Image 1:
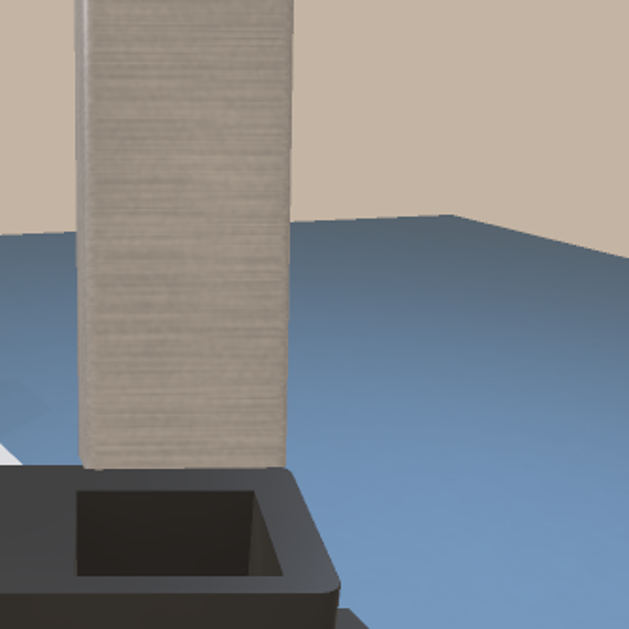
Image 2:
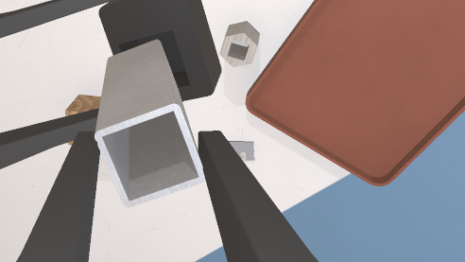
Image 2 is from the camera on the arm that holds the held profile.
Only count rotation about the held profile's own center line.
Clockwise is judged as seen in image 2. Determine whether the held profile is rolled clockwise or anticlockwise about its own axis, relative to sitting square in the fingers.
anticlockwise

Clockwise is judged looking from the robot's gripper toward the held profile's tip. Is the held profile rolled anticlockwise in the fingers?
yes

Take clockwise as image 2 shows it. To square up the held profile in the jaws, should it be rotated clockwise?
yes

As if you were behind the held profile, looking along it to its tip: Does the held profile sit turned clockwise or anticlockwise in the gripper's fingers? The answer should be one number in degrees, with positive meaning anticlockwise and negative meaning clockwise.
21
